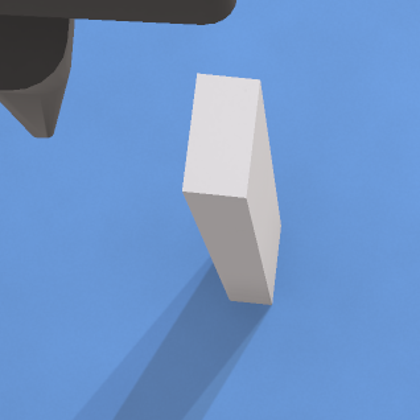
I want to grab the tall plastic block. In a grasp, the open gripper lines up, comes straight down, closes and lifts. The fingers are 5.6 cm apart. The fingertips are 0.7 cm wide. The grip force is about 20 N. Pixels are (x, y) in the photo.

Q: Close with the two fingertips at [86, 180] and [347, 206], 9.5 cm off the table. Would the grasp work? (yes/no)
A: yes
